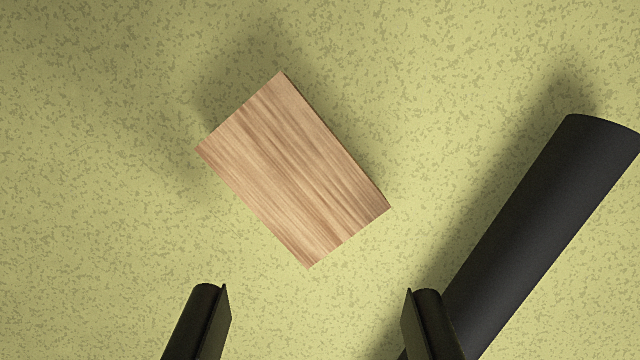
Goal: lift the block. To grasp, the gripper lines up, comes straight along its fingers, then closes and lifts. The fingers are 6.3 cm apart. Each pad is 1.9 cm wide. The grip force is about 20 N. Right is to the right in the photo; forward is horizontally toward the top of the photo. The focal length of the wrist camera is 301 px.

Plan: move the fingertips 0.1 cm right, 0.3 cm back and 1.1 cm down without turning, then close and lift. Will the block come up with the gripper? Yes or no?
No
